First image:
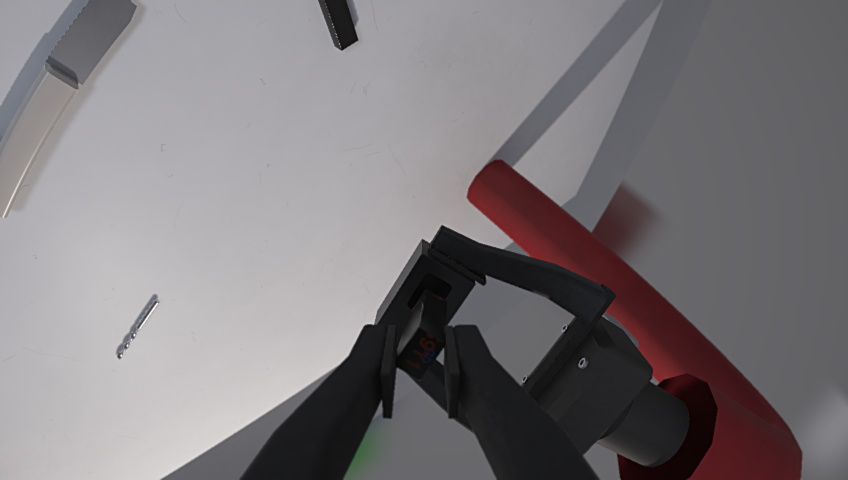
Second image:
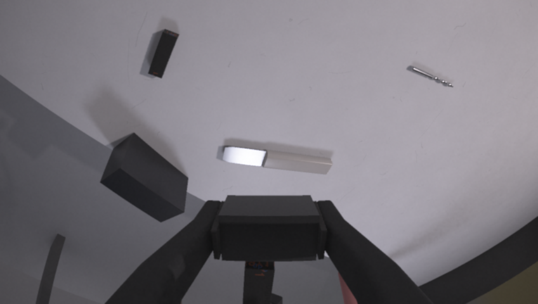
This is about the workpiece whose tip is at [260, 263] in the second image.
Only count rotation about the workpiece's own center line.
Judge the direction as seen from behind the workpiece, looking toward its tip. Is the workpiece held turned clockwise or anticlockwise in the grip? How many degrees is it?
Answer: Clockwise, 32°
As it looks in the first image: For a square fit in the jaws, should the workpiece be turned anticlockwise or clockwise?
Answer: Anticlockwise
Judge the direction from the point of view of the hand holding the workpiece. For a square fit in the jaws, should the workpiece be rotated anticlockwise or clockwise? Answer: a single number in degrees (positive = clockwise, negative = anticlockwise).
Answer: -32
